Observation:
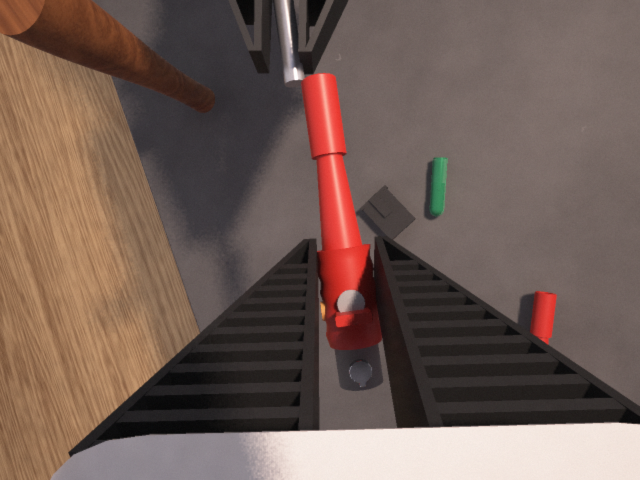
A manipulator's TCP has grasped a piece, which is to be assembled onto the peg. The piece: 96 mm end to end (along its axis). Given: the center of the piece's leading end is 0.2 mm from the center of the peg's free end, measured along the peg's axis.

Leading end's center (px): (318, 79)
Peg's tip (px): (294, 83)
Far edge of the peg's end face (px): (295, 87)
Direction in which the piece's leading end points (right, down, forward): [-0.14, -0.99, -0.01]
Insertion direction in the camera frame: [-0.14, -0.99, 0.00]
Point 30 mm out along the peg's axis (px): (308, 177)
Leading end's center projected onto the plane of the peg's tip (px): (318, 79)
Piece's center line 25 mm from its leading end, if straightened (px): (329, 158)

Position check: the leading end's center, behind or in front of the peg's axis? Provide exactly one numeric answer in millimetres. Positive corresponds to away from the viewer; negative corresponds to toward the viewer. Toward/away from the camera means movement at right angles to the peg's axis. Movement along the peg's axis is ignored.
-0.8

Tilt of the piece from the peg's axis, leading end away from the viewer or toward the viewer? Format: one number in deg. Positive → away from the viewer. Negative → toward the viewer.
0

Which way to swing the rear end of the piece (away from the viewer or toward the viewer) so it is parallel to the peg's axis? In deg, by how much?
0°
